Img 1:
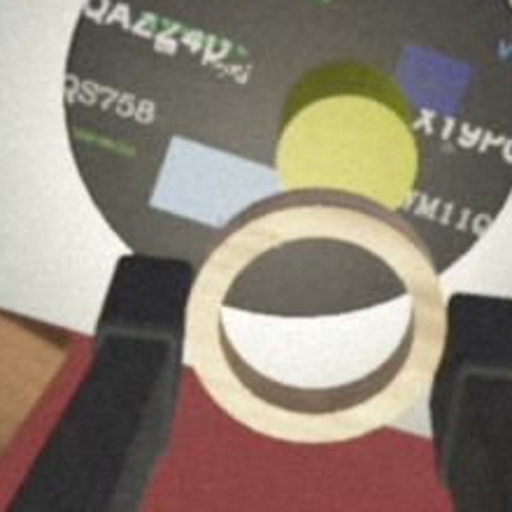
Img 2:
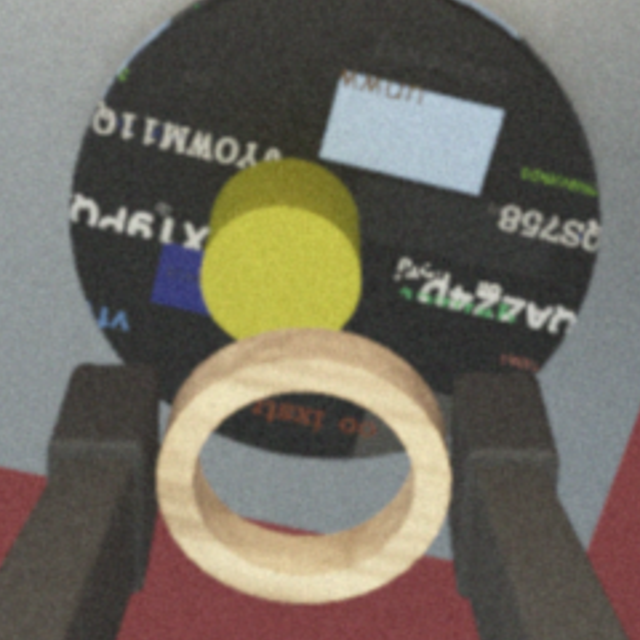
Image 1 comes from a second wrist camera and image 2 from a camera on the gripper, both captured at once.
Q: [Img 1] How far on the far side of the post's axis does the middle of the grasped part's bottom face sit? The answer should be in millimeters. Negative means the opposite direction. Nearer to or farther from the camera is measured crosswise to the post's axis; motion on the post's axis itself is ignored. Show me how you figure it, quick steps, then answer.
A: Img 1: leading end at (316, 303), post at (346, 162)
Img 2: leading end at (306, 449), post at (280, 280)
Let g be the gap along the axis, d the offset away from img 1's camera, and s the offset to the right in img 1
s ≈ -4.2 mm
In img 1 it looks 16.2 mm out along the axis: 0.37 g + 0.93 d + 0.03 s = 16.2
In img 2 it looks 17.1 mm out along the axis: 0.43 g - 0.89 d + 0.18 s = 17.1
Solving: g = 42.7 mm, d = 0.6 mm
Answer: 0.6
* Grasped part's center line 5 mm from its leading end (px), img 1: (316, 321)
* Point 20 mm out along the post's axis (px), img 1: (348, 218)
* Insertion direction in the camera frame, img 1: [-0.05, -0.35, 0.93]
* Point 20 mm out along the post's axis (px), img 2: (275, 353)
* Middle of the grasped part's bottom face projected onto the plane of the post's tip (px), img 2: (312, 273)
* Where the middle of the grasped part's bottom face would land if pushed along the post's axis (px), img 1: (318, 166)
